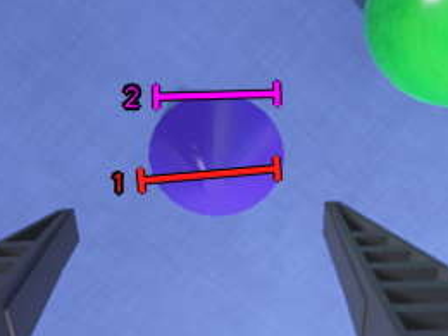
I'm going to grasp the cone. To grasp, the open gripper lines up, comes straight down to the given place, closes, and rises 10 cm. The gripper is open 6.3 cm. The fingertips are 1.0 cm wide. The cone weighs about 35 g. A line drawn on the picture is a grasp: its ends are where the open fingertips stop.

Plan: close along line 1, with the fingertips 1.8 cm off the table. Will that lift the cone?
No.
